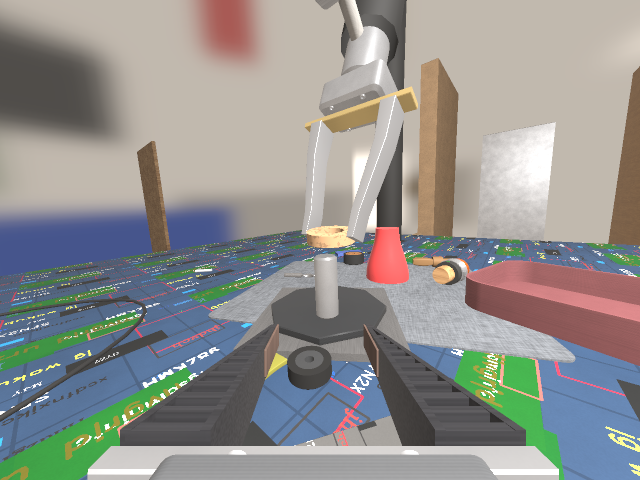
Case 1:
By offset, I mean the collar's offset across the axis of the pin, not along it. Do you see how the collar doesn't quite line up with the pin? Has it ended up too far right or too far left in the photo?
It's ended up too far right.

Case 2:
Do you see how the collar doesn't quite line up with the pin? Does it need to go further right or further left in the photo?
It needs to go further left.

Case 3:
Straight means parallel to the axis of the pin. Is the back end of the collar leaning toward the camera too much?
Yes

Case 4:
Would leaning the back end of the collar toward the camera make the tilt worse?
Yes

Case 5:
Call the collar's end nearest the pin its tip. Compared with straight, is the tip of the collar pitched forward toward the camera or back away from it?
The tip is pitched back away from the camera.
